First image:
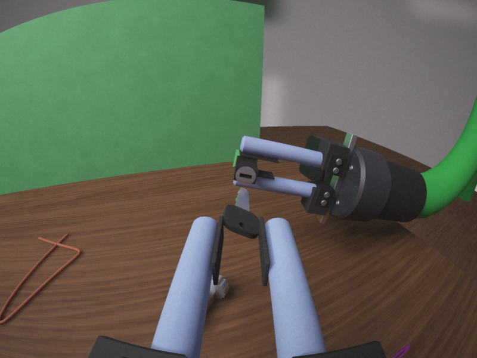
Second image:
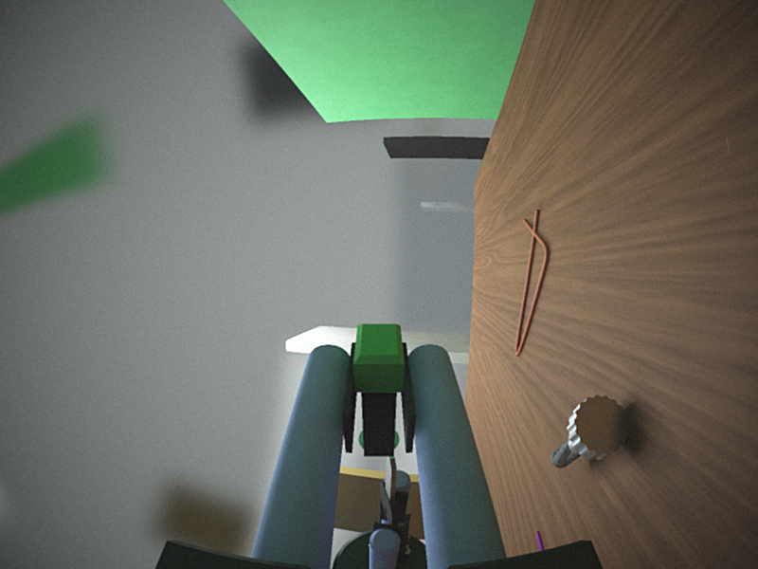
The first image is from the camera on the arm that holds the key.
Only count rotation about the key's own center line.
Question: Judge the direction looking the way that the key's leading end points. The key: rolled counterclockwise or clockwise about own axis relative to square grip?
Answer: clockwise
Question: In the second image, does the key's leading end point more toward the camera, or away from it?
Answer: toward
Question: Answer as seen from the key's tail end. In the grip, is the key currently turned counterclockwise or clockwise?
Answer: clockwise
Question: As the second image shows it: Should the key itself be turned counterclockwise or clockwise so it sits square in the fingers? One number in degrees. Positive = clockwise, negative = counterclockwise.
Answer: +25
